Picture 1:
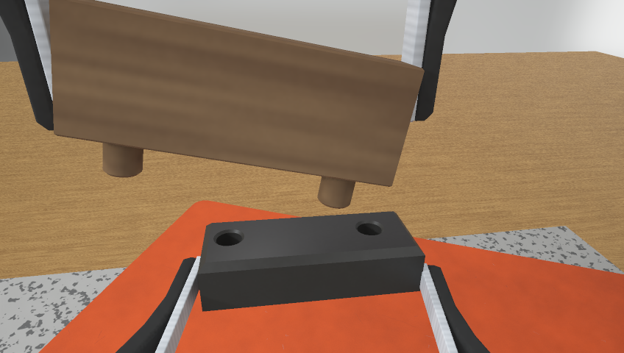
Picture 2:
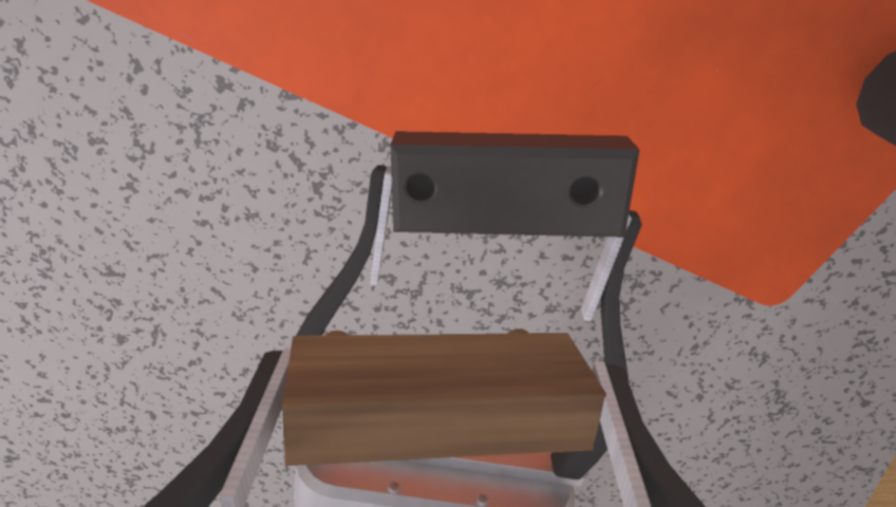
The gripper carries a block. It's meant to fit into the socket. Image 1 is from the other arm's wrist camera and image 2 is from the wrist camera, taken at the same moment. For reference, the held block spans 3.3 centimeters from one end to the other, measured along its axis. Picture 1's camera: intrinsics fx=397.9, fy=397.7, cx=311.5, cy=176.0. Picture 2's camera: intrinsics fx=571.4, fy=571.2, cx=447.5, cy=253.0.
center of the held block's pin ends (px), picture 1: [231, 187]
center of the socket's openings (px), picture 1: [301, 232]
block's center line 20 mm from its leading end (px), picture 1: [243, 98]
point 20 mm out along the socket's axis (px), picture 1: [300, 176]
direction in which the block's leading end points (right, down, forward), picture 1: [-0.19, 0.92, 0.34]
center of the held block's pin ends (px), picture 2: [428, 340]
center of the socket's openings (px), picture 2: [502, 190]
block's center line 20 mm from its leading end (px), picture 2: [440, 390]
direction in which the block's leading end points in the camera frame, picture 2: [-0.16, -0.42, 0.89]
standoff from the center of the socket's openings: 31.3 mm
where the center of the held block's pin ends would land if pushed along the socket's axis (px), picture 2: [434, 279]
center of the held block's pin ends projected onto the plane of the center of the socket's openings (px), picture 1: [240, 298]

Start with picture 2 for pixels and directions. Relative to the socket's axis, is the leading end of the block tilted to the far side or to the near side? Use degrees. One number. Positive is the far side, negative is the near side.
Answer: 1.7

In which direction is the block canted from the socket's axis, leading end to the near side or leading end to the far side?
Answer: far side

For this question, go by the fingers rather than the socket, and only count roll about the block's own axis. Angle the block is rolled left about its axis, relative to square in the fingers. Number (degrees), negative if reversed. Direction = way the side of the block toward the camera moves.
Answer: -3.2

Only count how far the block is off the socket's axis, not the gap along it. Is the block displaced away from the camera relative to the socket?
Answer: Yes

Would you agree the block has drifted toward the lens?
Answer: No

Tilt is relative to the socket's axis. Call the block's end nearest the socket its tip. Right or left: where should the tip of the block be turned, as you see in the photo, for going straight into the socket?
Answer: right

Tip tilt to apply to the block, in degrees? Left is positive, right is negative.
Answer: -10.7°

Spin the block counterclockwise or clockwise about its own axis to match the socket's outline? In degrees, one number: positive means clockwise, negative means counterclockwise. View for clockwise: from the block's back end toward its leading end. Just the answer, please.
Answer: -4.6
